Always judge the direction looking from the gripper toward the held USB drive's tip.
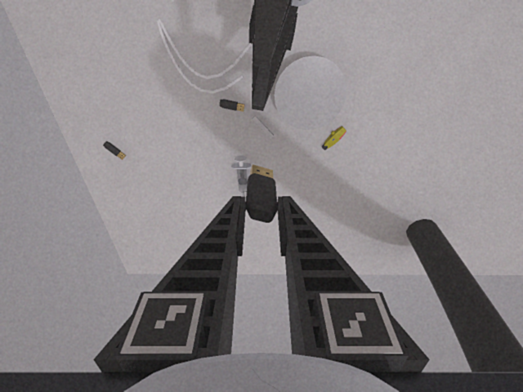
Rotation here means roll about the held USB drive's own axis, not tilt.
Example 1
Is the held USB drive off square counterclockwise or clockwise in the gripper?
clockwise
